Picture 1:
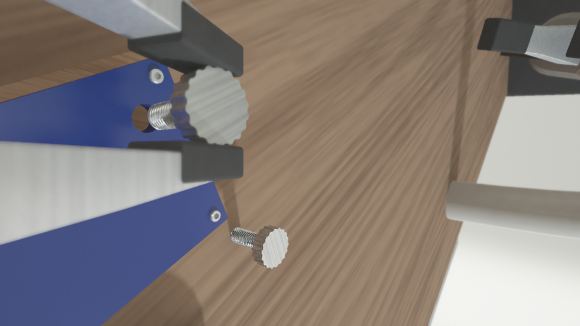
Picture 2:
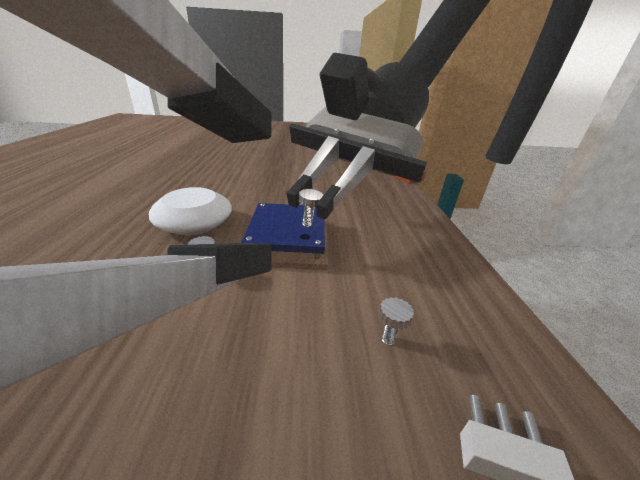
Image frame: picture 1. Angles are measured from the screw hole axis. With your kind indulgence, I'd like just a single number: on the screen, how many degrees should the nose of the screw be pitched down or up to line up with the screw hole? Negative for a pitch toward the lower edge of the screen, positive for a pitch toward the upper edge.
+5.4°

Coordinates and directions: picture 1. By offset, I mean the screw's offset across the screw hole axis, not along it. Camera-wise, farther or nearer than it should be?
Nearer
